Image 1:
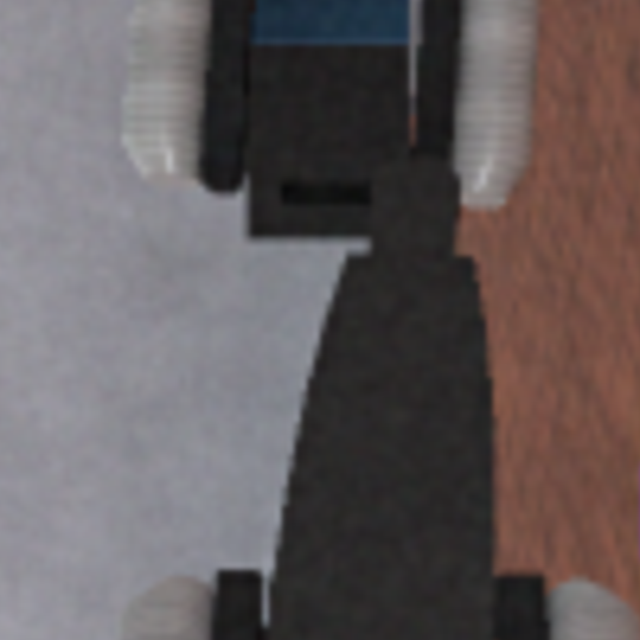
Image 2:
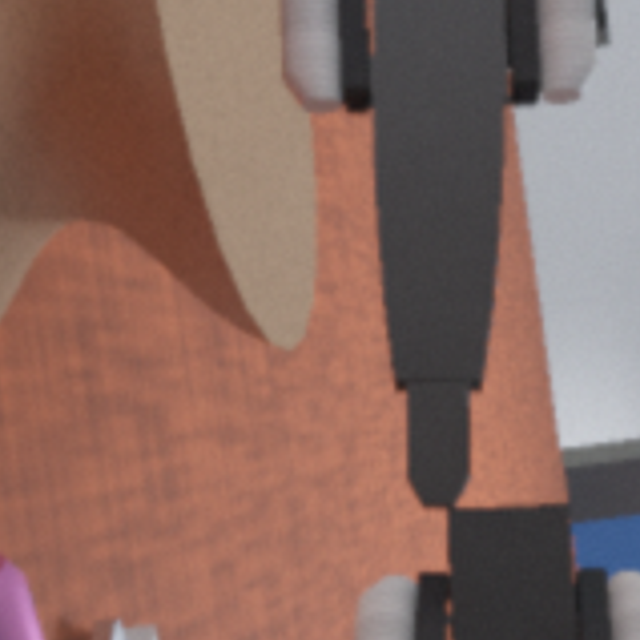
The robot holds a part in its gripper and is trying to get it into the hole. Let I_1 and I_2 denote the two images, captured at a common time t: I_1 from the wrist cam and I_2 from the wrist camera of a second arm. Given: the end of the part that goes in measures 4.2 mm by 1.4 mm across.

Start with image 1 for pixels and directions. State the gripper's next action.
Swing the part's rear end 3° to the right and 2° nearer to the camera, pivoting on its tip. Shift the part 4.5 mm to the left and 2.4 mm further from the camera. Then guide it straight in.
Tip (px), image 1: (419, 161)
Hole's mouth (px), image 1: (327, 197)
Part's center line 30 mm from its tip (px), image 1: (385, 598)
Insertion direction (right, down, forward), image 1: [0.04, -0.66, 0.75]
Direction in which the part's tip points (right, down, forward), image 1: [0.08, -0.68, 0.73]
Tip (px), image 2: (438, 506)
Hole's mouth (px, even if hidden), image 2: (506, 515)
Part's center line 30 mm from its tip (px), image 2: (438, 97)
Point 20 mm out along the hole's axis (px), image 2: (489, 237)
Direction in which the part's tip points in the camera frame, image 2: [0.01, 0.95, -0.31]
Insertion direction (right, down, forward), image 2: [0.06, 0.96, -0.27]
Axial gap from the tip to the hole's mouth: 0.2 mm
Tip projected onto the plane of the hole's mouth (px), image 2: (438, 510)
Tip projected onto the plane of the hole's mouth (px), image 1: (419, 158)
